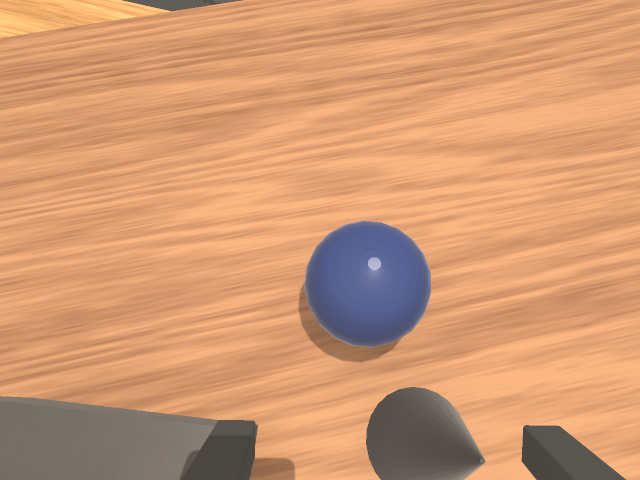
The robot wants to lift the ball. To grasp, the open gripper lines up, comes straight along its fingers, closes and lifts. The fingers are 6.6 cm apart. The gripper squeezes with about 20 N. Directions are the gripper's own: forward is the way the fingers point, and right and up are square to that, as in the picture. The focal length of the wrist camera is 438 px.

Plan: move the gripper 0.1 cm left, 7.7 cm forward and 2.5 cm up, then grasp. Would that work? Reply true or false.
true

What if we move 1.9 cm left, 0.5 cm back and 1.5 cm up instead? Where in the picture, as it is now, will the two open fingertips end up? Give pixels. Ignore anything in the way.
[171, 387] and [454, 392]

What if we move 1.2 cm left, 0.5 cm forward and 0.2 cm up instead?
[213, 419] and [469, 423]

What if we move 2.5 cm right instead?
[354, 441] and [622, 445]

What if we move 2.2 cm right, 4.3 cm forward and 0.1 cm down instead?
[336, 379] and [527, 383]
